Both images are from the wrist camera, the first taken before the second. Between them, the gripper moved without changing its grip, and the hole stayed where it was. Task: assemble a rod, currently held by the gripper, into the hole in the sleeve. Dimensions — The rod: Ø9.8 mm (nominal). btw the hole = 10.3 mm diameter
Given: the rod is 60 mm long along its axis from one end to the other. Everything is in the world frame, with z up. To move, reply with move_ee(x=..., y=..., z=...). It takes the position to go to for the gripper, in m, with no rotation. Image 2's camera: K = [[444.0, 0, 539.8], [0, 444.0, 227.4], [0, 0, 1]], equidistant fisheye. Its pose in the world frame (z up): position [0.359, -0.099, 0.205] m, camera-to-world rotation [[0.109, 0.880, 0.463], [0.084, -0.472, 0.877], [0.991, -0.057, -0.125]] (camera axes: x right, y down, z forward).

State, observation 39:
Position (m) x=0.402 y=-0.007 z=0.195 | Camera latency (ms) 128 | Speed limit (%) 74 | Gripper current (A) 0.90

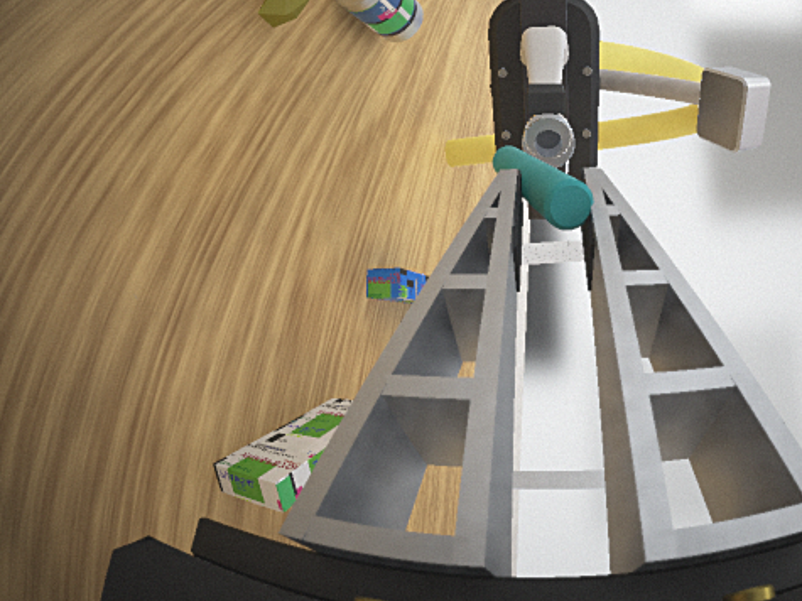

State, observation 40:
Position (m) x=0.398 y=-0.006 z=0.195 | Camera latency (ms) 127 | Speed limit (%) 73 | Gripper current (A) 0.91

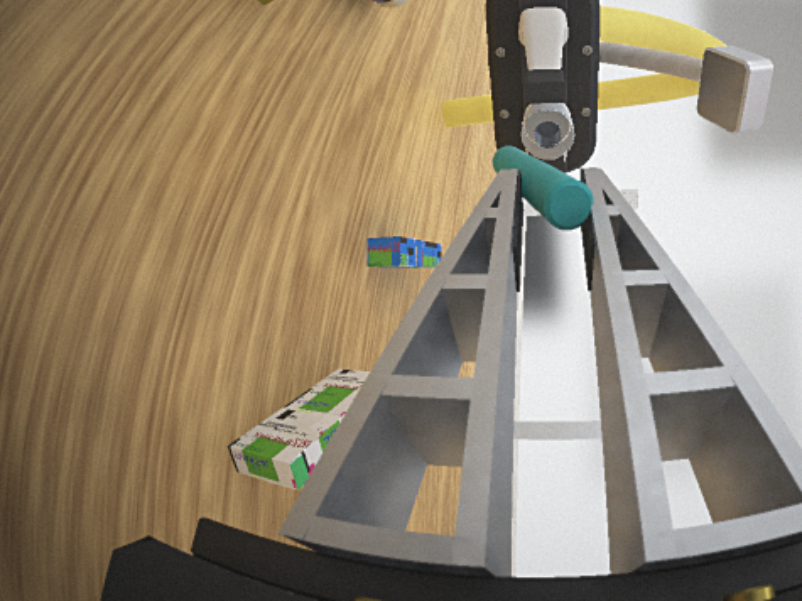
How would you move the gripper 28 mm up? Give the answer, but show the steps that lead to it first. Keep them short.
Now at x=0.398 y=-0.006 z=0.195
Move by x=0.000 y=0.000 z=0.028
x: 0.398 + 0.000 = 0.398
y: -0.006 + 0.000 = -0.006
z: 0.195 + 0.028 = 0.223
Answer: move_ee(x=0.398, y=-0.006, z=0.223)
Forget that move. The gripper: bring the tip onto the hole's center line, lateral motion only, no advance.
move_ee(x=0.399, y=-0.005, z=0.208)
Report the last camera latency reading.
127 ms
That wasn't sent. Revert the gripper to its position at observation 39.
move_ee(x=0.402, y=-0.007, z=0.195)
